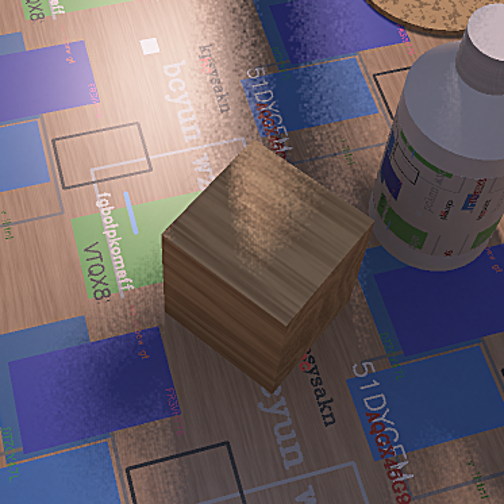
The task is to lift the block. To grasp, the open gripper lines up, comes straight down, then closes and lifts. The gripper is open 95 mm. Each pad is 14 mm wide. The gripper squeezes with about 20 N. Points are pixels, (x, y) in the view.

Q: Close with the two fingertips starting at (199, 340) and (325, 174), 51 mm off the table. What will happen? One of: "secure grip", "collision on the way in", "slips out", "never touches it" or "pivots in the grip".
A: secure grip
